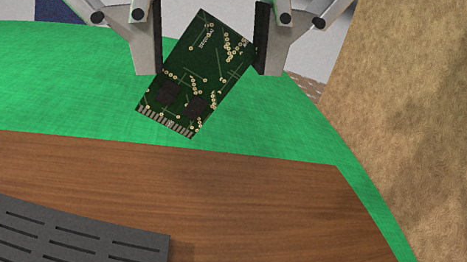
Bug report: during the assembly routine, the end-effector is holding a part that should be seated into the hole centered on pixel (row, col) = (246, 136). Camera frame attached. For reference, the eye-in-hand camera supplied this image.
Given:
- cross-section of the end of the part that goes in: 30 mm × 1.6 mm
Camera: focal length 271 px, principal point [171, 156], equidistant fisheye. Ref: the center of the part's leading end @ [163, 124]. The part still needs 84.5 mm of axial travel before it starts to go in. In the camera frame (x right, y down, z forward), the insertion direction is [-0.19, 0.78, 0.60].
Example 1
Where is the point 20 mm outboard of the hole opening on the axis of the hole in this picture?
[139, 228]
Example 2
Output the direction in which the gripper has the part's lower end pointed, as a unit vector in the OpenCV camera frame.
[-0.52, 0.67, 0.53]
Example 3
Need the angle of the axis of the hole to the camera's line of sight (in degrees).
33°
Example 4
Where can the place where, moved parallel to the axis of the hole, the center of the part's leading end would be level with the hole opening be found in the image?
[141, 233]
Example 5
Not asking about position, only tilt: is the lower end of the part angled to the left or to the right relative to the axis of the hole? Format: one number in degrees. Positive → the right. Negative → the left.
-20
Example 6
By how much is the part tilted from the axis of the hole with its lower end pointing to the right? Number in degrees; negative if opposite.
-20
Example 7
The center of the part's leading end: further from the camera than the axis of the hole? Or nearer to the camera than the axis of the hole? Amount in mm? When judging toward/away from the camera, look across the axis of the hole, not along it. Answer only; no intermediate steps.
Further, 10.9 mm
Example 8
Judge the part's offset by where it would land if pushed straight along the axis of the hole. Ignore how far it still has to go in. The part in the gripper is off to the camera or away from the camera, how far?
Away from the camera, 10.9 mm.
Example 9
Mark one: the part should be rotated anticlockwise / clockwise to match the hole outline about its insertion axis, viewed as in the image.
clockwise
